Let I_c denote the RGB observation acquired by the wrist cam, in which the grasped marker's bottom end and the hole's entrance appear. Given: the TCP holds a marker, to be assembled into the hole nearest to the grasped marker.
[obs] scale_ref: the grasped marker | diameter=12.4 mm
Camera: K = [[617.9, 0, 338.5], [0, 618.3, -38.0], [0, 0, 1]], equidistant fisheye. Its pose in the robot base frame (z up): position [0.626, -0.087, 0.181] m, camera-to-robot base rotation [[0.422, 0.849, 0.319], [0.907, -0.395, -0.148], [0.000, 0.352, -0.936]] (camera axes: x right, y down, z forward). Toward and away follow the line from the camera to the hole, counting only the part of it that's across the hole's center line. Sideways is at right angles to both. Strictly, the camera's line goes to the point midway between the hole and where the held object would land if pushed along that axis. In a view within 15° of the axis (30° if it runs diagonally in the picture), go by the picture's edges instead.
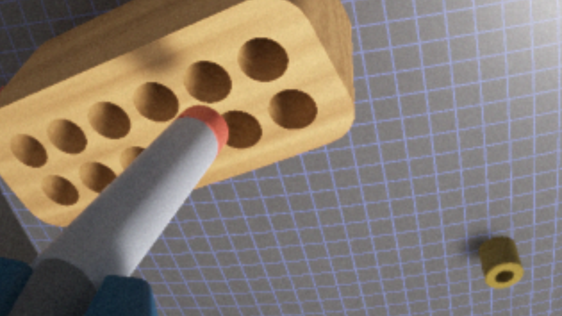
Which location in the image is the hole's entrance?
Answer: [207, 82]
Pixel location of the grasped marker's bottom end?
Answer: [203, 128]
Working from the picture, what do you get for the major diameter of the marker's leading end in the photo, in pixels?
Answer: 45 px
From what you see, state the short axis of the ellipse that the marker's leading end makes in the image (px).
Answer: 38 px
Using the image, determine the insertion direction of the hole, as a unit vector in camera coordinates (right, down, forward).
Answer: [0.00, -0.35, 0.94]
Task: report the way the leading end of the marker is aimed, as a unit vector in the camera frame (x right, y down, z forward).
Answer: [0.12, -0.12, 0.99]
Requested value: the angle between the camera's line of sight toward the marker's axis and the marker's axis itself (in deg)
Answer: 29°
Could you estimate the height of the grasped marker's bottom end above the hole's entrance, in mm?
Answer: 18.0 mm
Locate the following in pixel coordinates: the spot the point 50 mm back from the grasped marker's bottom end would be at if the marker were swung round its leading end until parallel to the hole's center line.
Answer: [153, 294]
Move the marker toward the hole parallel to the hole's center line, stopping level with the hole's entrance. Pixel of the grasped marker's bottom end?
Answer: [217, 87]
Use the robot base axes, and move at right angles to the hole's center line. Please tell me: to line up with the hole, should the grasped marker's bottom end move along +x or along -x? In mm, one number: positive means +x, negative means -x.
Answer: -2.4
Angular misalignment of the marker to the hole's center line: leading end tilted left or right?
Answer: right
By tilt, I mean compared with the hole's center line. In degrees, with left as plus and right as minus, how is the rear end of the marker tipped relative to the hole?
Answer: +11°
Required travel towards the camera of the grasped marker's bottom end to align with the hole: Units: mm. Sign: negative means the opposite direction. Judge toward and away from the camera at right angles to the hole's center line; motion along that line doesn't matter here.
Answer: 0.5
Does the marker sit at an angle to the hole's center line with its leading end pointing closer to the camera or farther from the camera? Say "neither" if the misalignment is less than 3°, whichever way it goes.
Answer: farther
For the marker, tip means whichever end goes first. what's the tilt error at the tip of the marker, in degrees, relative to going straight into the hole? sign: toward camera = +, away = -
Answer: -10°
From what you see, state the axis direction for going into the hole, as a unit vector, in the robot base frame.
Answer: [0.00, 0.00, -1.00]
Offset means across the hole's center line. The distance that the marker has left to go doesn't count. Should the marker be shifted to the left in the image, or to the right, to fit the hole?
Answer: It should be shifted to the left.
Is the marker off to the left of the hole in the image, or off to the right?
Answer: It's off to the right.
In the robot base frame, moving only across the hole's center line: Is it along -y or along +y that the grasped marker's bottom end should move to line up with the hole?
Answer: -y
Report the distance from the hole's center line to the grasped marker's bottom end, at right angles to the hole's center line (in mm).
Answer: 2.8 mm
